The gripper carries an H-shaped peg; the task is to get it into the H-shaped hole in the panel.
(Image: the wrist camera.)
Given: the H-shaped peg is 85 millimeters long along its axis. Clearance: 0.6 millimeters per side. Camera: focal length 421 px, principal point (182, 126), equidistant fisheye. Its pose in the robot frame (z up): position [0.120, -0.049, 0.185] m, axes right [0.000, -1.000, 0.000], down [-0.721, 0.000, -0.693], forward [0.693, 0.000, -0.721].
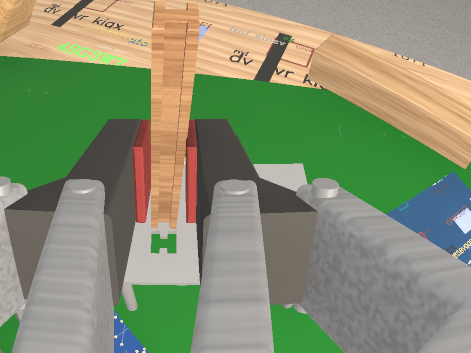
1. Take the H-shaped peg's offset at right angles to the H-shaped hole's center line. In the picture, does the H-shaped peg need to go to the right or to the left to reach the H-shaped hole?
It needs to go to the left.

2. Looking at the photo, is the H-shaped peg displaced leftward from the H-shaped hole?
No

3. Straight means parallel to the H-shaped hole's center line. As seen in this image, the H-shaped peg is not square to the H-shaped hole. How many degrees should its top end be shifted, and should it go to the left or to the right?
3 degrees, to the left

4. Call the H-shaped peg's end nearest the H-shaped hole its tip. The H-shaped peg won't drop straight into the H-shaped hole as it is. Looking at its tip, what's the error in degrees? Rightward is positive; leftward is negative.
-3°

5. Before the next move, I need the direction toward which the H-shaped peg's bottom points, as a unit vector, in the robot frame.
[0.11, 0.06, -0.99]

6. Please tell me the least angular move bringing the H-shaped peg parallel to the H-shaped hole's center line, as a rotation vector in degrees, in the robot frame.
[-3, 6, 0]
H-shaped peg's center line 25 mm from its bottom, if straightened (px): (161, 173)
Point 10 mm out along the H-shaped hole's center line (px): (162, 229)
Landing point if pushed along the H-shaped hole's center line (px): (165, 241)
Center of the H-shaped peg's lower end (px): (164, 217)
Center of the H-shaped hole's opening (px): (163, 242)

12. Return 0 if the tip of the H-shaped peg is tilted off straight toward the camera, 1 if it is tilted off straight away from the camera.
1

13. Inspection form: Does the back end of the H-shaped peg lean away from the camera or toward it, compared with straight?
The back end leans 7° toward the camera.
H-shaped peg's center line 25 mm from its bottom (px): (166, 181)

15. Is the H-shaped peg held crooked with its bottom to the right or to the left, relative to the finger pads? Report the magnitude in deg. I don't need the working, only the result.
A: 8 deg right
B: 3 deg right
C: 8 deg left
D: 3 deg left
D
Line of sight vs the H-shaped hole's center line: 28 deg
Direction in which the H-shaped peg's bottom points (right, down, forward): [-0.06, 0.61, 0.79]
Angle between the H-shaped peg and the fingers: 55 deg
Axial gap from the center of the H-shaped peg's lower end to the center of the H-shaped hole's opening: 18 mm

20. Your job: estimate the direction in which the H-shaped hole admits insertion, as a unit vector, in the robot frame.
[0.00, 0.00, -1.00]
